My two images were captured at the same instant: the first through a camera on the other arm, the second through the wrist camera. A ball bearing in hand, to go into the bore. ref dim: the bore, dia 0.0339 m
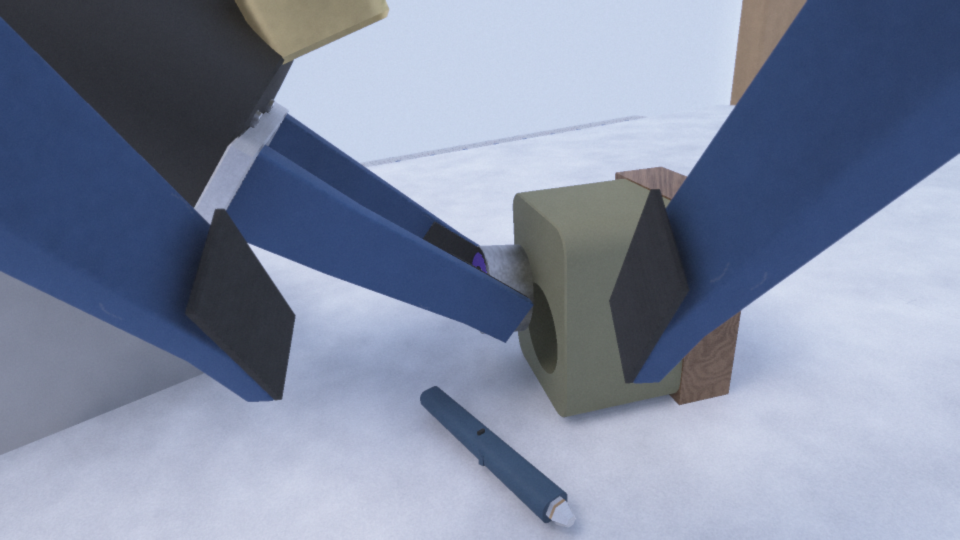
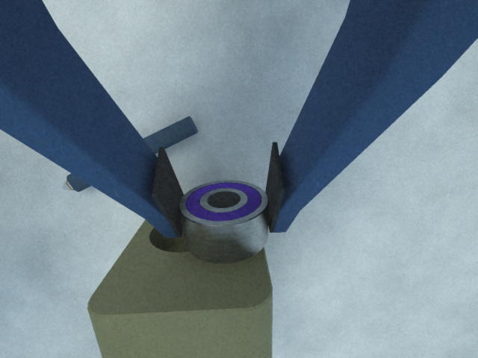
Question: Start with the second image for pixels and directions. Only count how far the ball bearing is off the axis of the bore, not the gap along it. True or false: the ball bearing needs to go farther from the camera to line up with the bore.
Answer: True

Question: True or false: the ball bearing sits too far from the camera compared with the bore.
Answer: False

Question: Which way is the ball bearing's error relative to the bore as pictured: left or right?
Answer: Right

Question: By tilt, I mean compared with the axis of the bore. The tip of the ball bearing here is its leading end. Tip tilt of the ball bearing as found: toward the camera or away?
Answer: As found, the tip is tilted 7° away from the camera.

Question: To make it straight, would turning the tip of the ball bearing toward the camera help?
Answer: Yes
